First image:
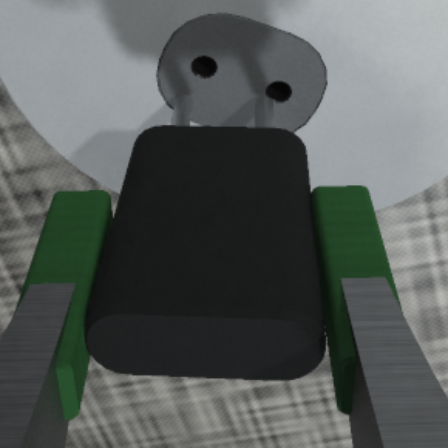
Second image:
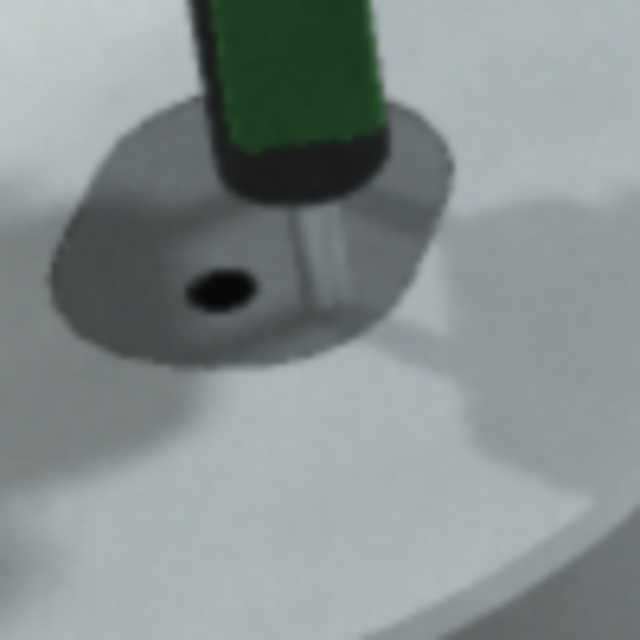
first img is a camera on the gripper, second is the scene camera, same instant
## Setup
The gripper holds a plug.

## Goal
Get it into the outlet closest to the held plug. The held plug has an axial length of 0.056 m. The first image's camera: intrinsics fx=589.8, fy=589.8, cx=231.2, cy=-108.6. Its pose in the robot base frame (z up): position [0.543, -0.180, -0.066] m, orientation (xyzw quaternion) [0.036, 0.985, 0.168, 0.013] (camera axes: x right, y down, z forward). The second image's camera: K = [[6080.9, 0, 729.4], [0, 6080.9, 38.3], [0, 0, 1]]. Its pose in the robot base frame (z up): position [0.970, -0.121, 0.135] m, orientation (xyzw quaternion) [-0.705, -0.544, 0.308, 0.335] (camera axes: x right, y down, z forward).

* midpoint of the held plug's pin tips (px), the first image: (224, 101)
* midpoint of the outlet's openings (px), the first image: (241, 79)
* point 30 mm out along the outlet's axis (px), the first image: (242, 180)
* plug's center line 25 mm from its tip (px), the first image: (217, 184)
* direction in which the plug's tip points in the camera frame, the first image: [0.05, -0.32, 0.95]
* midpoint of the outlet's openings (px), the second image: (253, 222)
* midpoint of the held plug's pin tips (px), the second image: (313, 227)
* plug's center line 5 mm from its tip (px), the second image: (306, 182)
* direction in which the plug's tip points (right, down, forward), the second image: [0.08, 0.79, 0.61]
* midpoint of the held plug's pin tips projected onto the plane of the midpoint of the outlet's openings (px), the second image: (315, 242)
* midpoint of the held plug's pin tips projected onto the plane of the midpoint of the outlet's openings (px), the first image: (224, 97)

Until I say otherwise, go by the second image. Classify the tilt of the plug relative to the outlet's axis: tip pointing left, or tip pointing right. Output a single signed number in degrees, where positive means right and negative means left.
1

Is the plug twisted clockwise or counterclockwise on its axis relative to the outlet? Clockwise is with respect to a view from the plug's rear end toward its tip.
counterclockwise

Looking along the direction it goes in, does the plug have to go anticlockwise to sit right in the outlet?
No

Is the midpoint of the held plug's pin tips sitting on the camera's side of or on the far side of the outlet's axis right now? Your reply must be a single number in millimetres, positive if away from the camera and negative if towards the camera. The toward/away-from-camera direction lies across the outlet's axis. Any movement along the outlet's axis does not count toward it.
-4.1

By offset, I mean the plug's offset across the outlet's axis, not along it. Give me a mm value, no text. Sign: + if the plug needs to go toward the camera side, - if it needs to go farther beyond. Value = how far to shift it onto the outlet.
-4.1

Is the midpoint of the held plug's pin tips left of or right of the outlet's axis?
right

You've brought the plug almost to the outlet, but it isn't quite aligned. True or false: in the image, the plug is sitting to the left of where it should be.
False
